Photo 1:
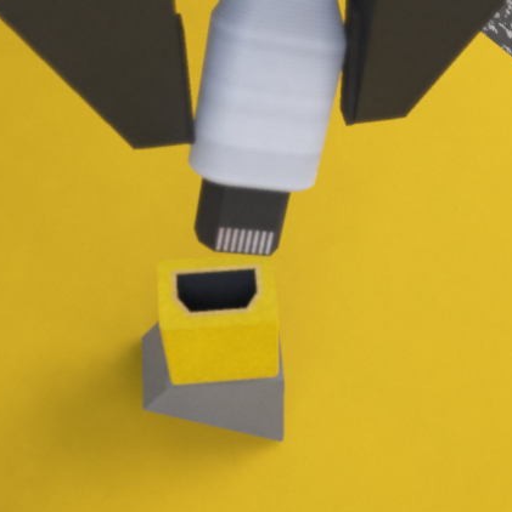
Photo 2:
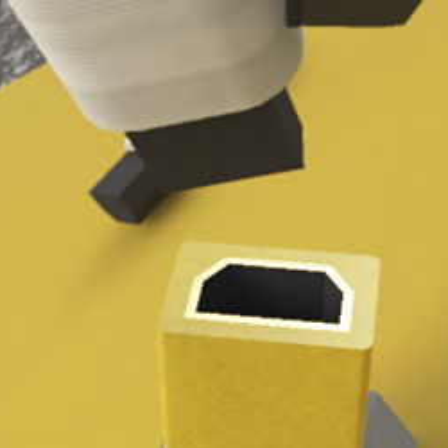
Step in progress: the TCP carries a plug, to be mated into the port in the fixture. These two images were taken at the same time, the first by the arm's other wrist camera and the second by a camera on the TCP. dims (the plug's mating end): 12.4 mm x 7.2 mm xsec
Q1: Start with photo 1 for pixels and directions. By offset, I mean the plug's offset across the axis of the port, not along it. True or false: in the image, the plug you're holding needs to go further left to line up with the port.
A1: True
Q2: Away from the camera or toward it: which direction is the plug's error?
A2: Toward the camera.
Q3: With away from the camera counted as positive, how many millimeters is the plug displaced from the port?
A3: -1.5 mm
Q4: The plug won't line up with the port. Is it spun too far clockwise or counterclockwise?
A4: It's spun 5° too far counterclockwise.
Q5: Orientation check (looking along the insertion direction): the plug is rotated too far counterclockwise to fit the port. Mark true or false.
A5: True
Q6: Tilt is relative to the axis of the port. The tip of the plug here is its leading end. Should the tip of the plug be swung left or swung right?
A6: It should be swung right.
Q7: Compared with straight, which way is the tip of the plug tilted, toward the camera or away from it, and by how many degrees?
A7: Toward the camera, 26°
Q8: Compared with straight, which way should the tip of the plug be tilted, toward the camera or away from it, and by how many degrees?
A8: Away from the camera, 26°
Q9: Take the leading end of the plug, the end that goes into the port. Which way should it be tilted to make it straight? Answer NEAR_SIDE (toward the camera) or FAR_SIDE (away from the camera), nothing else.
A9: FAR_SIDE
